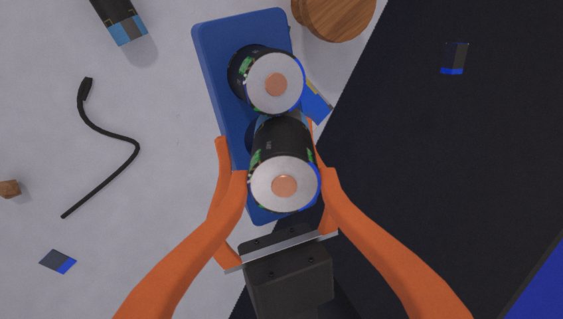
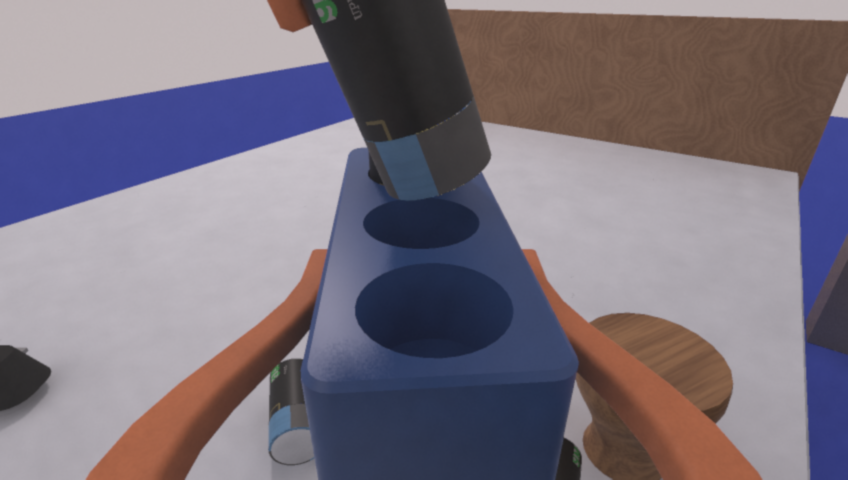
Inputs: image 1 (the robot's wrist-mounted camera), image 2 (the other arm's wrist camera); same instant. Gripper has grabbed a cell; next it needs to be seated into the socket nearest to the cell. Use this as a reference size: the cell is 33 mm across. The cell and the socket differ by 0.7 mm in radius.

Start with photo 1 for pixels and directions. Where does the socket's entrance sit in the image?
(270, 138)
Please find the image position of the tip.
(282, 129)
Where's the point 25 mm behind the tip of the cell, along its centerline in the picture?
(282, 148)
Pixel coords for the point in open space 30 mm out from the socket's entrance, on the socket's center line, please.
(286, 154)
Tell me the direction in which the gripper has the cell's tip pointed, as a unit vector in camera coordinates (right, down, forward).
[-0.01, -0.49, 0.87]
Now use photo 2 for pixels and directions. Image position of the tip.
(438, 170)
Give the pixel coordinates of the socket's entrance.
(421, 220)
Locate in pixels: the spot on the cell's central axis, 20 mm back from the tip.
(414, 108)
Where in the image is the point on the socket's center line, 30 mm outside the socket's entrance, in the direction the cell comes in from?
(420, 119)
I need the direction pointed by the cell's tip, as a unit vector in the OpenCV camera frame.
[0.34, 0.79, 0.50]
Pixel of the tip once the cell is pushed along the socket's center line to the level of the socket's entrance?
(437, 208)
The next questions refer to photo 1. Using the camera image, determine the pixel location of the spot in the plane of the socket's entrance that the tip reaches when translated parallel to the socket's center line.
(275, 124)
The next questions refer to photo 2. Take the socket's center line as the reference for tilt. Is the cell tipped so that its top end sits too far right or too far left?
left
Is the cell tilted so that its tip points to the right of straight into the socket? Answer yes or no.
yes
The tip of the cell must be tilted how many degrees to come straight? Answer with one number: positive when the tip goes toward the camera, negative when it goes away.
+4°
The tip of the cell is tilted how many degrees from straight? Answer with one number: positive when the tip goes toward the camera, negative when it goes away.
-4°
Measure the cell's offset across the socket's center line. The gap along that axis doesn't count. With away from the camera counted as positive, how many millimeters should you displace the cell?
-8.4 mm
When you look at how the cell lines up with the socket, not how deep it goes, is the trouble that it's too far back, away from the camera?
Yes
